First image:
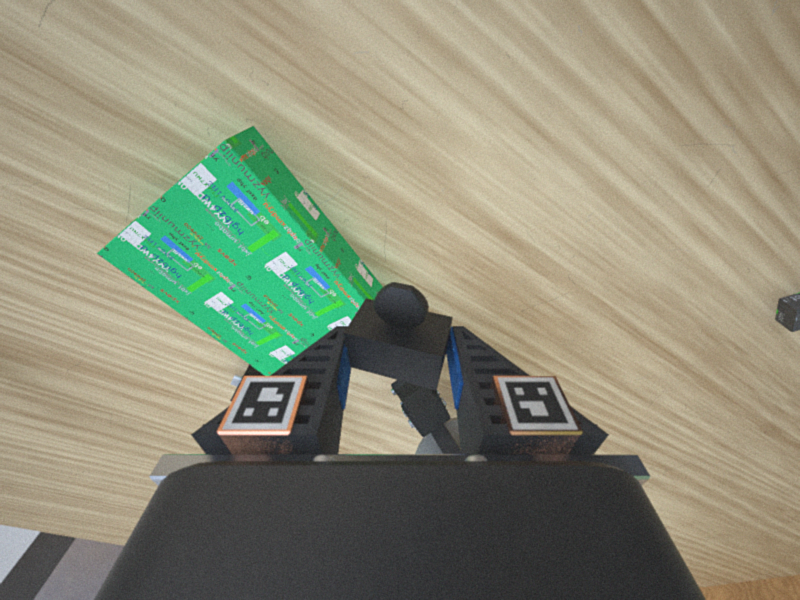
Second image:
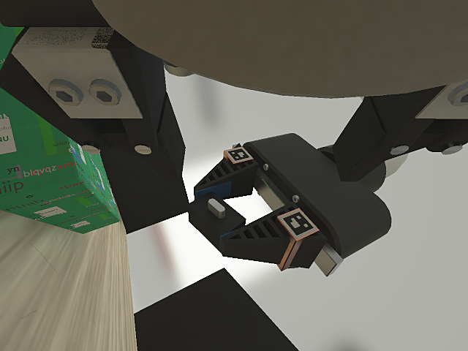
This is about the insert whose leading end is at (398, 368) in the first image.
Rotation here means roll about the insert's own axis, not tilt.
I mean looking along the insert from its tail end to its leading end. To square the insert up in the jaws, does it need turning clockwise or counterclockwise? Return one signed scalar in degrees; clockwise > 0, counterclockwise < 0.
-17
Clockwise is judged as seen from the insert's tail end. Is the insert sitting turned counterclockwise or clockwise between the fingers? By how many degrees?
clockwise, 17°
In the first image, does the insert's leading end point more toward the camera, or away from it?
away
